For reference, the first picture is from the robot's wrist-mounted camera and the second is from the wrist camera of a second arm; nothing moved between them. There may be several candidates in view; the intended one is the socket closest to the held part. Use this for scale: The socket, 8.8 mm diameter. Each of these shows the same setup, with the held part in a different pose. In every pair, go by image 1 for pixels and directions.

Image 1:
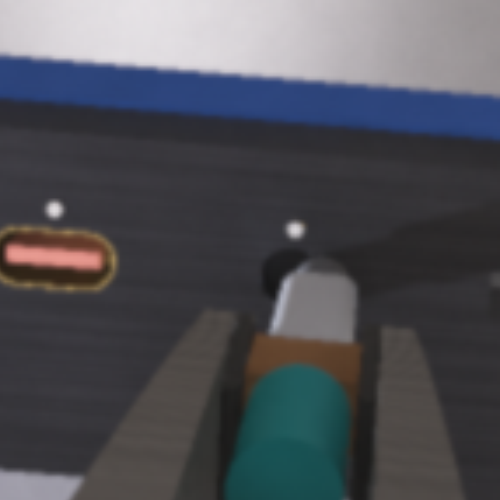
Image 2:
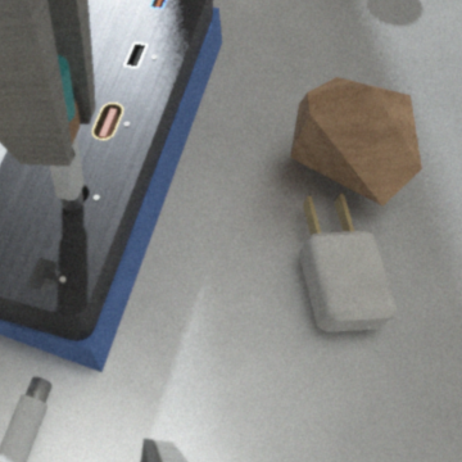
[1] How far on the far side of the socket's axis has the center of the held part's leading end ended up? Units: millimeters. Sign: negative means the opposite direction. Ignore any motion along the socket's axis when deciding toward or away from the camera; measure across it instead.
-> 0.1
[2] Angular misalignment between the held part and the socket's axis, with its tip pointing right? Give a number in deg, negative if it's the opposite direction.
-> 3
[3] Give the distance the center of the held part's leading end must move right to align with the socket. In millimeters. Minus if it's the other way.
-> -4.5
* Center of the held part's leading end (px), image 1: (322, 283)

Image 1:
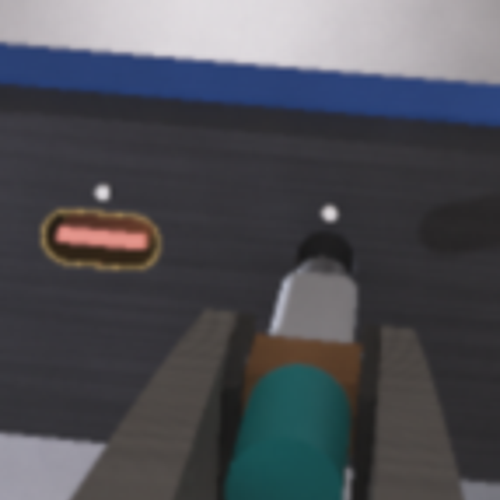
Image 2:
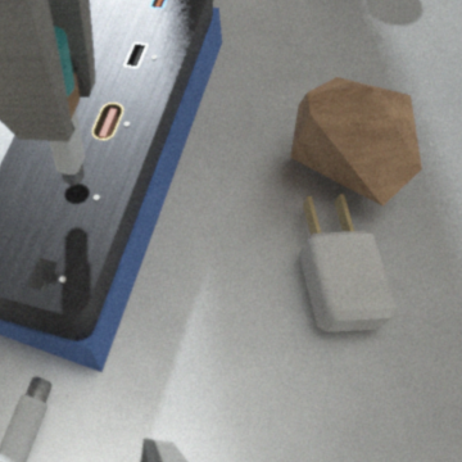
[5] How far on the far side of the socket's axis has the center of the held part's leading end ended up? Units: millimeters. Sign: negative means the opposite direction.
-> 0.0
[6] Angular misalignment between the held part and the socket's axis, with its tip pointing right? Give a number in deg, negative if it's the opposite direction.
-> 0
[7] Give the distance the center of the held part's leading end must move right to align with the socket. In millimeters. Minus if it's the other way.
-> 0.0
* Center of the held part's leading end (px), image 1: (322, 283)

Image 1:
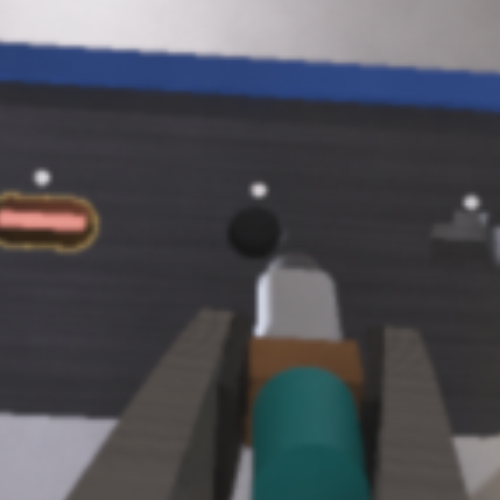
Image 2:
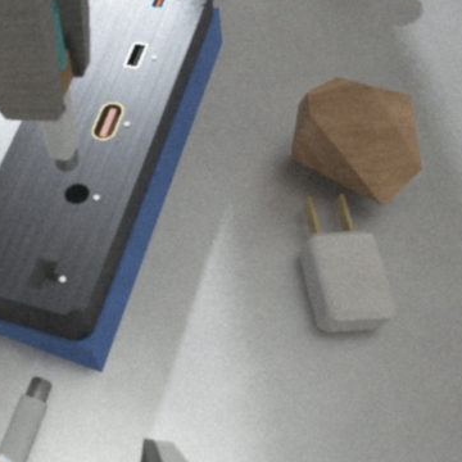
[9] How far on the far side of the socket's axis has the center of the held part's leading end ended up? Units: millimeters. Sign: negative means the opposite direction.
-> -1.0
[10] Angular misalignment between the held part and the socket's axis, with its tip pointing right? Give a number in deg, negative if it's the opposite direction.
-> 1
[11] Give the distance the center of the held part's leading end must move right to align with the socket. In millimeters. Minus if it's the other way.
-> -5.4
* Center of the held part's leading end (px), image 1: (294, 278)
